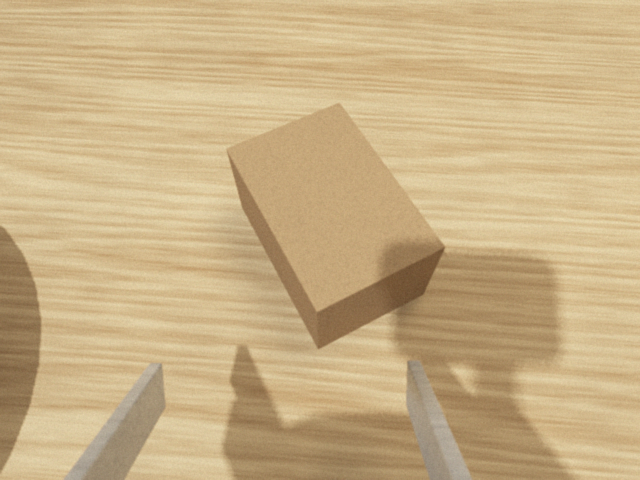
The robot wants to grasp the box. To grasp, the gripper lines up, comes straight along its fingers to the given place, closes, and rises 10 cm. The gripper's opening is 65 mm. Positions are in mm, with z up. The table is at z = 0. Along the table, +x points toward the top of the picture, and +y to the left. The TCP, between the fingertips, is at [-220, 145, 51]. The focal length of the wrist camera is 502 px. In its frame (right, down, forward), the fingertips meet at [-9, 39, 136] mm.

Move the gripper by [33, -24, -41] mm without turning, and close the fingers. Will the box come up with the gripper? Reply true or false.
false

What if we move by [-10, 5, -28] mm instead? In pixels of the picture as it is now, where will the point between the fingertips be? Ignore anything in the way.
[272, 437]

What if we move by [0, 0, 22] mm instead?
[278, 362]
